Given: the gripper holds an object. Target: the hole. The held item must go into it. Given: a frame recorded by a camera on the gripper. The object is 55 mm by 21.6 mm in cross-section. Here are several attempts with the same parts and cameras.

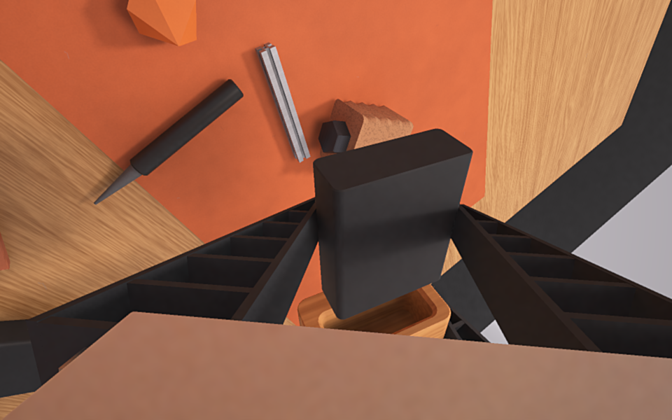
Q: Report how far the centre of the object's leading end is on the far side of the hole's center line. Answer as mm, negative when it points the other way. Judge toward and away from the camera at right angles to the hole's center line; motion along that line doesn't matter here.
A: -0.4
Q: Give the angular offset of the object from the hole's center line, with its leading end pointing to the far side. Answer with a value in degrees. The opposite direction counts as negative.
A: 0
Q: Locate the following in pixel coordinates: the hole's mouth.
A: (378, 314)
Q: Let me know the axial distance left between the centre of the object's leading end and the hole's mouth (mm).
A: 26.7 mm

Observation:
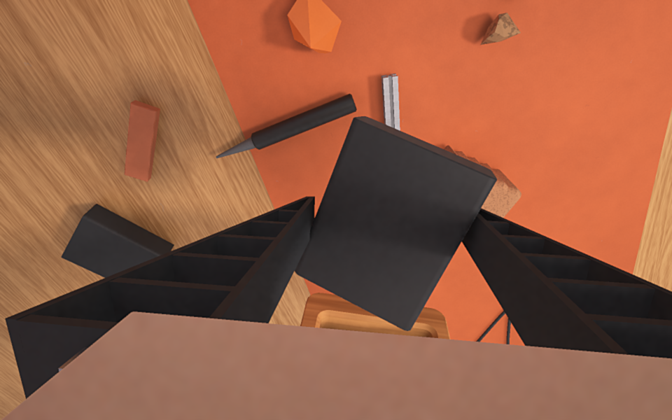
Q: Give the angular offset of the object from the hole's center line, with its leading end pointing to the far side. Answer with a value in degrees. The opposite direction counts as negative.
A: -10
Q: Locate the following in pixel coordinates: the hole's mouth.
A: (376, 337)
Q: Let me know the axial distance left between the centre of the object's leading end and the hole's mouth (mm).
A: 28.4 mm
